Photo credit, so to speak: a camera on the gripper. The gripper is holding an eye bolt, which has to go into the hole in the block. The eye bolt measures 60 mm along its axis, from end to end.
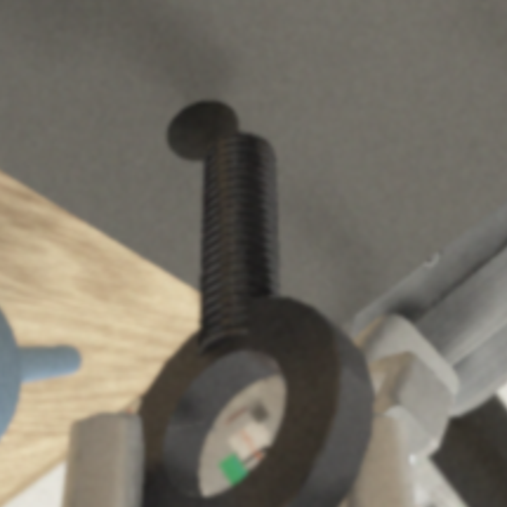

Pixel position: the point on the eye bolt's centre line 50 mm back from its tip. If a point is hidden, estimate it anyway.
(240, 480)

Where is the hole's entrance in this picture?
(203, 131)

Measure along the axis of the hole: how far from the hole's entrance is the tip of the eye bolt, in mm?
9.1 mm

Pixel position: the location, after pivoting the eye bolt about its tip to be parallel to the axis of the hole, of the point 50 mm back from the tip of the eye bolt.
(367, 454)

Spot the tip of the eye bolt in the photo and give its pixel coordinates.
(239, 157)

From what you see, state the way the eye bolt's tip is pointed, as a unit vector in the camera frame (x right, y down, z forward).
[0.00, -0.77, 0.63]

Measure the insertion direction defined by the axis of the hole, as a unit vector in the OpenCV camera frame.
[-0.27, -0.72, 0.65]

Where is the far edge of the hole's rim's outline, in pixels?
(214, 157)

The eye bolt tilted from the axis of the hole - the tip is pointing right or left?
Right

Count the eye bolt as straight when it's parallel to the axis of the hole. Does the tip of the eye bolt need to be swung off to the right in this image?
No.

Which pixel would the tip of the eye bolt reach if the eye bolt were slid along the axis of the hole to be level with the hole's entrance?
(222, 116)

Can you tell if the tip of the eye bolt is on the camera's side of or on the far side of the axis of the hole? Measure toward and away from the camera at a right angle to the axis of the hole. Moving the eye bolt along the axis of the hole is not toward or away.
Camera's side

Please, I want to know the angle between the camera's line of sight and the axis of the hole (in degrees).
40°
